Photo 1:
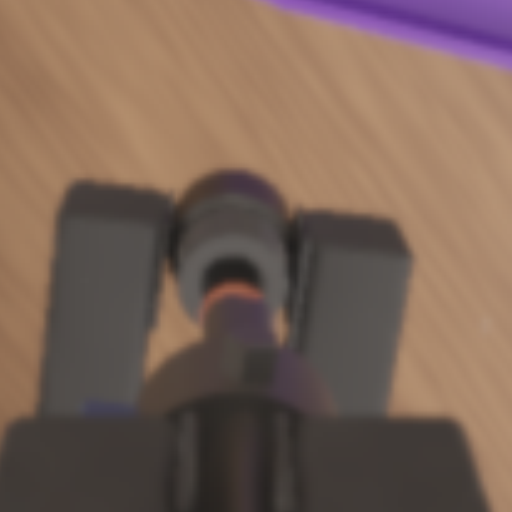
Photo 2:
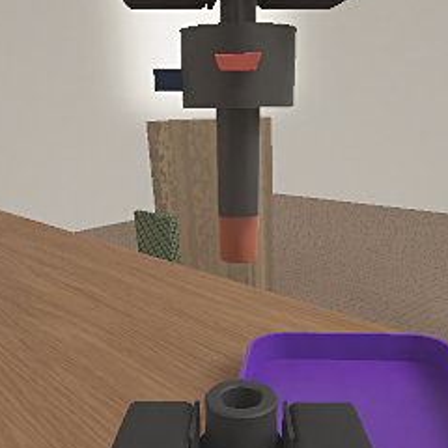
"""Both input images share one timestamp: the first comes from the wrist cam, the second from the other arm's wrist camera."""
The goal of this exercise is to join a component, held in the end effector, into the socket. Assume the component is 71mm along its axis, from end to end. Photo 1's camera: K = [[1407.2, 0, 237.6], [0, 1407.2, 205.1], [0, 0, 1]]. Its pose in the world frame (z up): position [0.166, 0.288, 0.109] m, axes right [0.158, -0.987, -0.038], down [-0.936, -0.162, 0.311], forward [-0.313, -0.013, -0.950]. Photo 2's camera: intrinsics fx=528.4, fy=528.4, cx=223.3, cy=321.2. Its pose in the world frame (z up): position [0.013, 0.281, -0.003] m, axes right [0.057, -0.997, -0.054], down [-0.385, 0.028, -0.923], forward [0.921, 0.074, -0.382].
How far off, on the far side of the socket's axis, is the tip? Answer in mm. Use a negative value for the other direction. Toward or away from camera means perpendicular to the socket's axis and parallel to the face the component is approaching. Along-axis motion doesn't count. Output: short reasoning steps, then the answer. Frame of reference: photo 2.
Photo 2: tip at x=238, y=258, socket at x=241, y=396
Photo 1: tip at x=234, y=314, socket at x=231, y=286
Let g be the gap along the axis, d the offset away from photo 2's camera, and s the offset to the right in photo 2
s ≈ -0.4 mm
In photo 2 it looks 25.3 mm out along the axis: 0.86 g + 0.51 d = 25.3
In photo 1 it looks 3.0 mm out along the axis: 0.37 g - 0.92 d + 0.11 s = 3.0
Solving: g = 25.3 mm, d = 6.9 mm
=> 6.9
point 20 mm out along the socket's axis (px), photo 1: x=230, y=353
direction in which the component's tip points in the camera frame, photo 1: [0.00, -0.32, 0.95]
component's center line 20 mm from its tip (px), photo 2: x=238, y=144
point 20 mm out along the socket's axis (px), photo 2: x=241, y=298
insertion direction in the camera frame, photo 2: [0.01, 0.92, 0.39]
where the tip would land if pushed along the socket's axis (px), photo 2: x=238, y=378
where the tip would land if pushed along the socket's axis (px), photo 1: x=234, y=234

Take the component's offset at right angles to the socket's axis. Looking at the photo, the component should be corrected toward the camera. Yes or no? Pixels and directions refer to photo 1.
No
